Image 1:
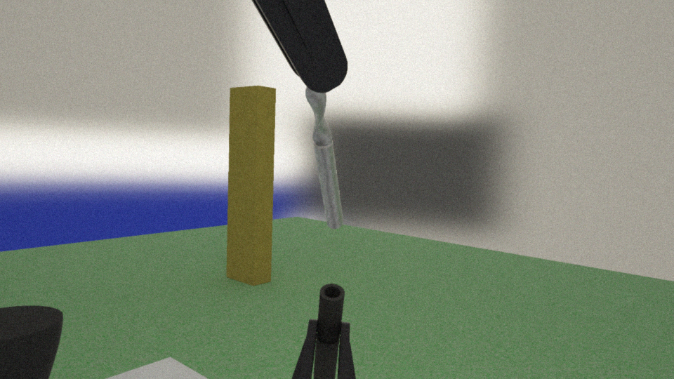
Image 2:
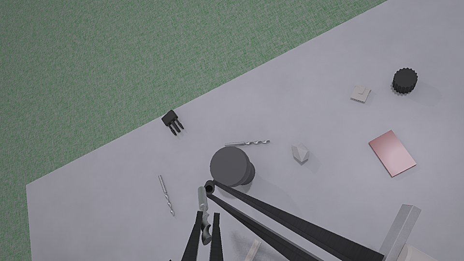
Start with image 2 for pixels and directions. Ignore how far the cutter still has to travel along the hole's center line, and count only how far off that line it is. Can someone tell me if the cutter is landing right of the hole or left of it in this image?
It's landing left of it.
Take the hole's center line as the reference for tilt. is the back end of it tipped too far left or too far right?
right
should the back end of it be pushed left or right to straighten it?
left
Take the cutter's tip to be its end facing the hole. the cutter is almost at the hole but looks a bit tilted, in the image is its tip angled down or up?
its tip is angled up.
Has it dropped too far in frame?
No
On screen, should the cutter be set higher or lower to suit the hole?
lower
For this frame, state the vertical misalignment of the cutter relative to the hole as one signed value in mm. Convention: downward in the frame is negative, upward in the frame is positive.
+1.2 mm
